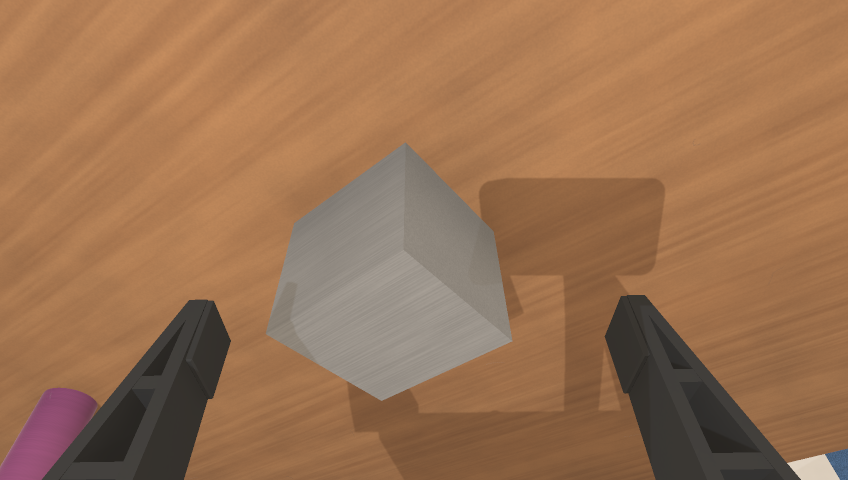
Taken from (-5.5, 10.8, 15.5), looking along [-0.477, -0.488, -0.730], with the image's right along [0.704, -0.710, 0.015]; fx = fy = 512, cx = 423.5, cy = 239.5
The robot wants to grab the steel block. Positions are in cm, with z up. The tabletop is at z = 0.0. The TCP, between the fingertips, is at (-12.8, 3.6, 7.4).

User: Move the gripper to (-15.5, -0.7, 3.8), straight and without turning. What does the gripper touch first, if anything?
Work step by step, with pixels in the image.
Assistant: Path of the gripper's tip: (418, 318) to (449, 326)
Height above the table: 7.4 cm to 3.8 cm
After 3.6 cm, a finger hits the steel block at (286, 340).
Answer: The steel block
